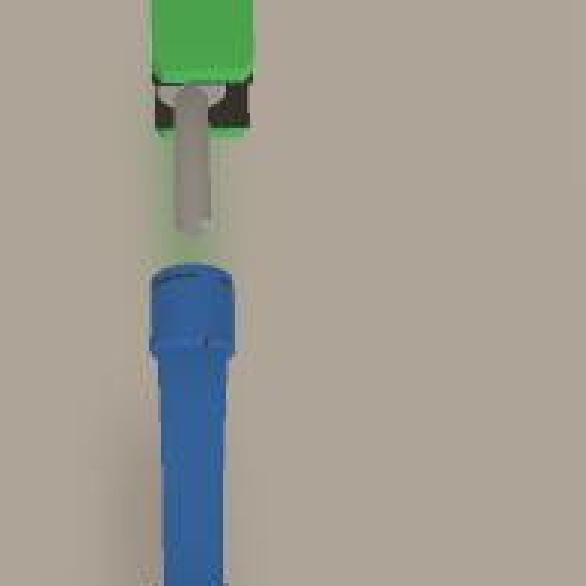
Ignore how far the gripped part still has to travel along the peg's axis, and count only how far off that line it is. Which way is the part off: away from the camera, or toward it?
away

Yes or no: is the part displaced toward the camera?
No
